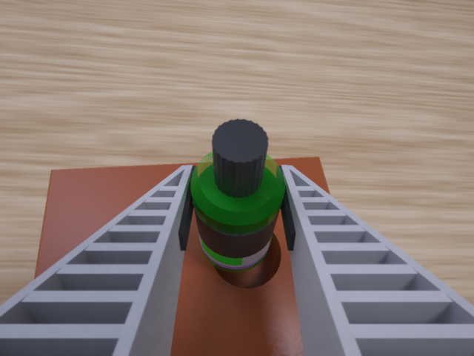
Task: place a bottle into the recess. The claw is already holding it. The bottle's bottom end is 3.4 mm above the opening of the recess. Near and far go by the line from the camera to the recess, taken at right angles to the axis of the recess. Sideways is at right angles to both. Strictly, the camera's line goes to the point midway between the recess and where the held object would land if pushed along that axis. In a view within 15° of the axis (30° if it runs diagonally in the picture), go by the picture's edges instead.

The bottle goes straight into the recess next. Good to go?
No. Tilt the bottle's upper end 7 degrees to the right and 2 degrees toward the viewer, pivoting on its leading end. Move the bottle 0.45 cm to the right. Then guide it straight in.
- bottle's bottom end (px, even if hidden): [234, 240]
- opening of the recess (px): [246, 251]
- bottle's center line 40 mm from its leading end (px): [239, 160]
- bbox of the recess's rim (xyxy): [210, 218, 281, 288]
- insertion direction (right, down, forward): [-0.12, 0.48, 0.87]
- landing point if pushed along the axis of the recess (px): [233, 244]
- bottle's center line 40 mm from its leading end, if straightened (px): [259, 176]
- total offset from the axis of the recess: 0.45 cm
